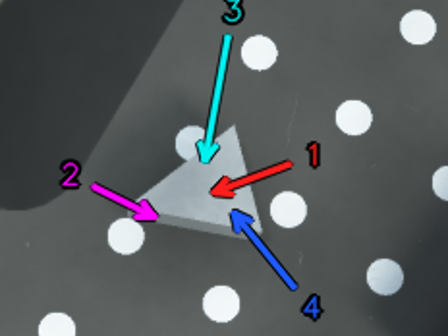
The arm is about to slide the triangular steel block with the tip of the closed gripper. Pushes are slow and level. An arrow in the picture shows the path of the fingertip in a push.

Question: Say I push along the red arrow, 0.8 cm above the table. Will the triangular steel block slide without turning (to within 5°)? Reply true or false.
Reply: true
